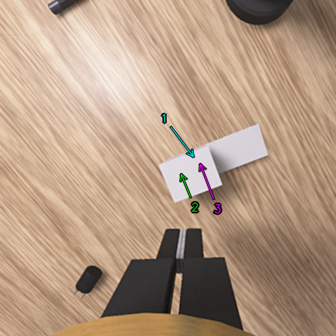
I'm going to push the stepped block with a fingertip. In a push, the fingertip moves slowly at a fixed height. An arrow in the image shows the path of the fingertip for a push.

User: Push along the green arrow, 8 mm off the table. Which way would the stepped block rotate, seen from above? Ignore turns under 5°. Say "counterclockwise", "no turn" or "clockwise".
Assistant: clockwise
